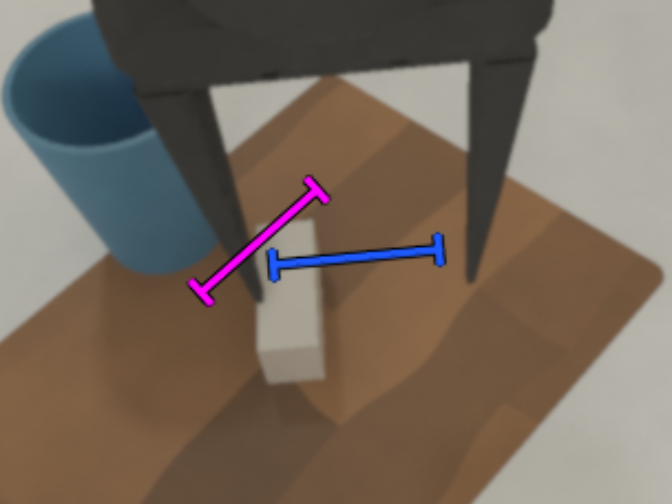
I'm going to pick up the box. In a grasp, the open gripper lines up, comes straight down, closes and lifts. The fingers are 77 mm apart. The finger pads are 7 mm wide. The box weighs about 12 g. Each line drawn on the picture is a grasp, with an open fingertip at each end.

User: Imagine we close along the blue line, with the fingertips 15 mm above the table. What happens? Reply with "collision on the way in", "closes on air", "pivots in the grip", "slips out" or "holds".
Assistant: collision on the way in
